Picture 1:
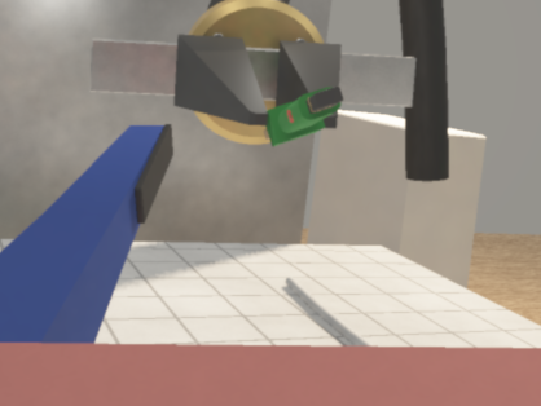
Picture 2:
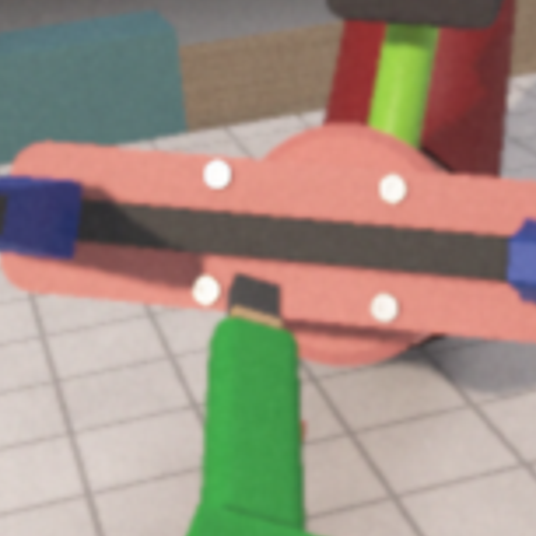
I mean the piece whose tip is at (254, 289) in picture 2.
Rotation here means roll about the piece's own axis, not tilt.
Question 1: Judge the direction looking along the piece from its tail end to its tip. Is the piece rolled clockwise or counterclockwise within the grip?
clockwise
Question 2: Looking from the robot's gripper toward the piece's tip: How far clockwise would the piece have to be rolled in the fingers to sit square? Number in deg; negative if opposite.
-21
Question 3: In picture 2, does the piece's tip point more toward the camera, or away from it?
away
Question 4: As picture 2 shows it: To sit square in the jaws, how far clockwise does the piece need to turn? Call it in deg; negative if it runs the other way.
-21
